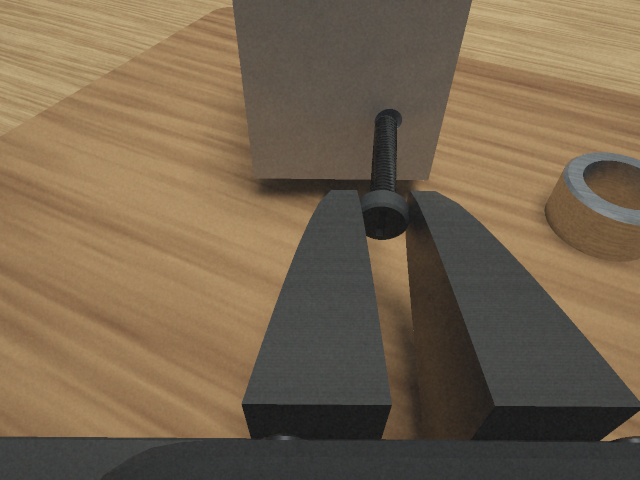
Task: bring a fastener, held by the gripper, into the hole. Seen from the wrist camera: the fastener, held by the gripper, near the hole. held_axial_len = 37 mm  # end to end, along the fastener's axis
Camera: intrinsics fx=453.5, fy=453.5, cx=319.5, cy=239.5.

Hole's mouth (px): (388, 121)
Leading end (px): (385, 124)
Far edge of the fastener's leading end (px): (387, 133)
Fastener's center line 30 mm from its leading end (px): (382, 202)
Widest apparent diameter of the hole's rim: 28 px
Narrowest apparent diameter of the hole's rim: 23 px
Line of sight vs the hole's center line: 34 deg
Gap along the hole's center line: 2 mm
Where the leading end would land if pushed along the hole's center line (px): (385, 121)
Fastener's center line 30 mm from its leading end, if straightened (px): (398, 201)
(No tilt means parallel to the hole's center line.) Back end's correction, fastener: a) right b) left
a
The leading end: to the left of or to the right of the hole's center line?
Left
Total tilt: 7 deg
